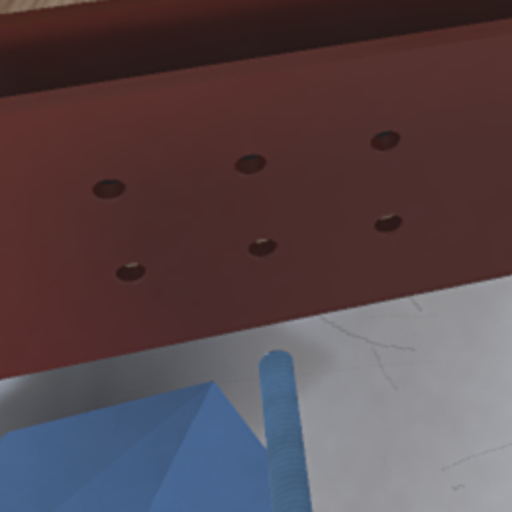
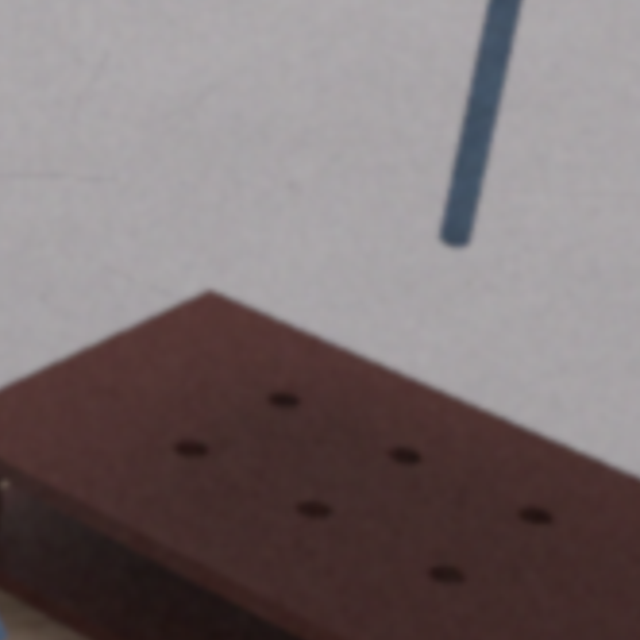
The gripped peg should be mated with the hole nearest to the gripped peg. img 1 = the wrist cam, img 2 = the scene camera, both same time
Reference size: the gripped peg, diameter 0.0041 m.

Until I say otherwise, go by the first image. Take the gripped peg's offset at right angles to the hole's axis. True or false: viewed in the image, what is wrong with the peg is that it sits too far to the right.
True
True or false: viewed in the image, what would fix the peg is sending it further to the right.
False
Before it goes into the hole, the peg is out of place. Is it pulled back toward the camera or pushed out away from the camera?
Pulled back
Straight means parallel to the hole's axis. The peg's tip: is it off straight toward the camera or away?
Away, by 3.5°.
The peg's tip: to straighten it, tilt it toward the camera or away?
Toward, by 3.5°.
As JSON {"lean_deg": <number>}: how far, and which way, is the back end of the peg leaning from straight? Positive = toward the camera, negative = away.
{"lean_deg": 3.5}
